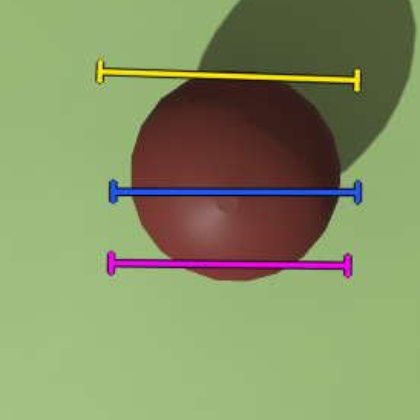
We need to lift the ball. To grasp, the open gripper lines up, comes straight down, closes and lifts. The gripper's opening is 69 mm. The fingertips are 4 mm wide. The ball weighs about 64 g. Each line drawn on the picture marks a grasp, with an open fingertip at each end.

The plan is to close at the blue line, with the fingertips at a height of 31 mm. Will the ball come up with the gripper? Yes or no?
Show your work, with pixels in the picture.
Open fingertips: (113, 191) and (357, 192)
Way in: clear.
The fingers overlap it by 27 mm from their tips.
Width at the pads: 58 mm
Once gripped, the pads press on it about 10° from head-on.
Weight: about 64 g
Center of mass: (235, 176), 4 mm horizontally from the middle of where it's gripped
The pads can hold that.
Answer: Yes
